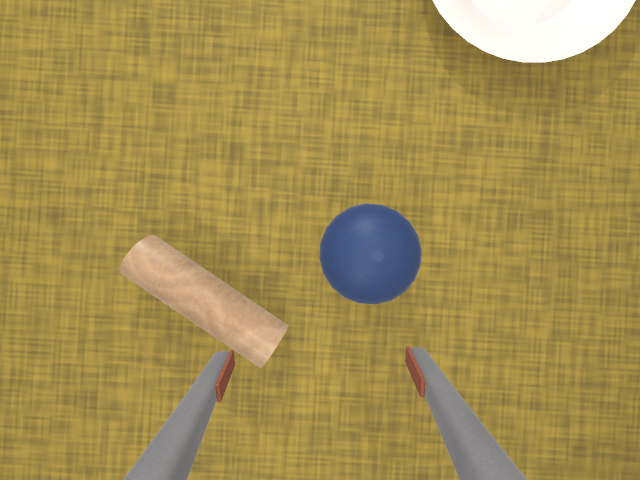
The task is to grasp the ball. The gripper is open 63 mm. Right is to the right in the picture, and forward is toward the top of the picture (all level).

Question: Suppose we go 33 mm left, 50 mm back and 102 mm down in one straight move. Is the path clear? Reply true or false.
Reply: true
